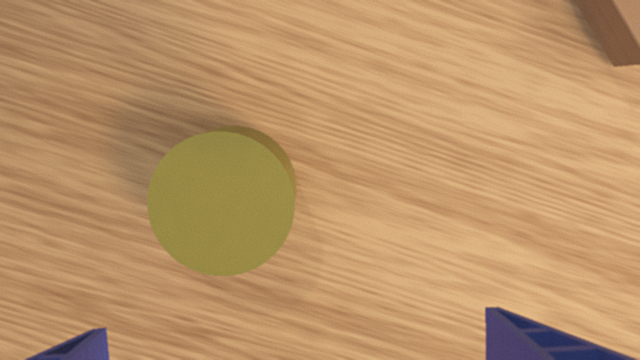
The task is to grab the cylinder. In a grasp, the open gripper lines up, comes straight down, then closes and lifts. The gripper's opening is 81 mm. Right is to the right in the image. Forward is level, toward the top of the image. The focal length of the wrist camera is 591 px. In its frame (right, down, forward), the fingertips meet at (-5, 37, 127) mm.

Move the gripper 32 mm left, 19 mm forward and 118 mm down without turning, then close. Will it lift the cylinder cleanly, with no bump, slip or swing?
Yes.
